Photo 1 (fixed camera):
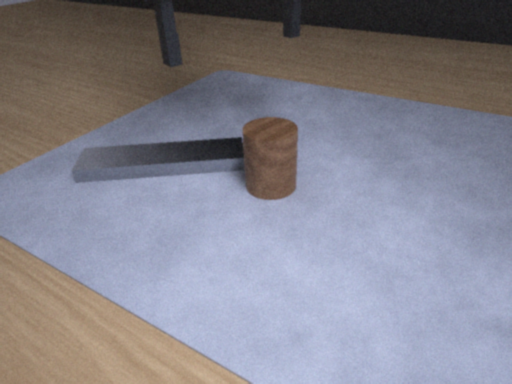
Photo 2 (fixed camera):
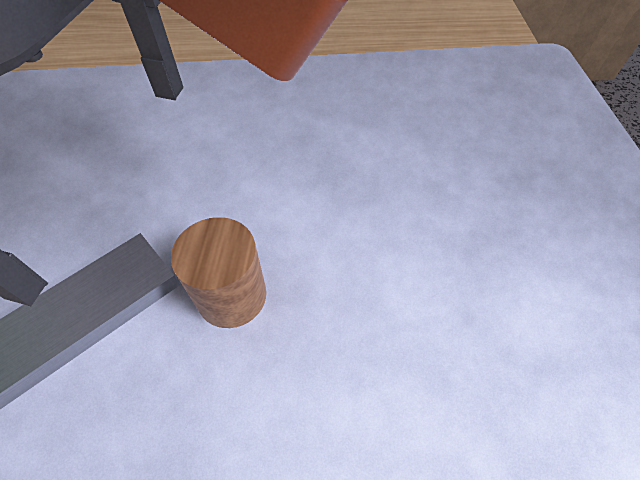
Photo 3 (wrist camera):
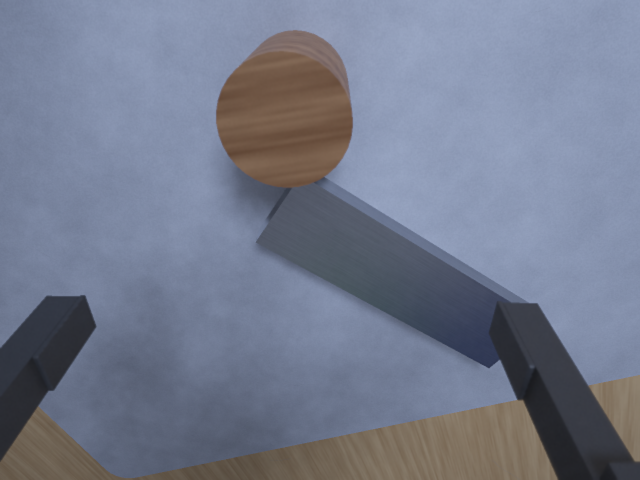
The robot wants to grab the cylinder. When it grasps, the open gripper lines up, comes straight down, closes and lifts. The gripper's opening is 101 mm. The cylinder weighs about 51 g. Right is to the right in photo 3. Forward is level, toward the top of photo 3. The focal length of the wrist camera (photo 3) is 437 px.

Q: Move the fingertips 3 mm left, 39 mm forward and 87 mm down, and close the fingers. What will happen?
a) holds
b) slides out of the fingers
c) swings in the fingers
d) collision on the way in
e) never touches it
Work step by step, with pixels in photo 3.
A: Open fingertips: (165, 78) and (435, 79)
Their height above the table: 25 mm
Way in: clear.
The fingers overlap it by 30 mm from their tips.
Width at the pads: 43 mm
Once gripped, the pads press on it about 10° from head-on.
Weight: about 51 g
Center of mass: (291, 103), 8 mm horizontally from the middle of where it's gripped
The pads can hold that.
Answer: a
